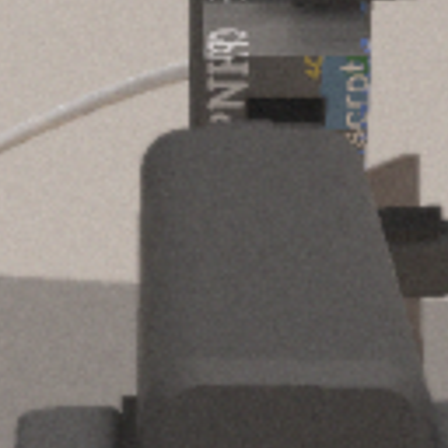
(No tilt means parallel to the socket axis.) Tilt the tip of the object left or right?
Right
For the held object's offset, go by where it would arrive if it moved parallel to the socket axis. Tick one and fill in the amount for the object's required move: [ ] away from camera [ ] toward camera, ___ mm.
Away from camera, 2.6 mm
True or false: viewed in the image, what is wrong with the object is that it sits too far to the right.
False
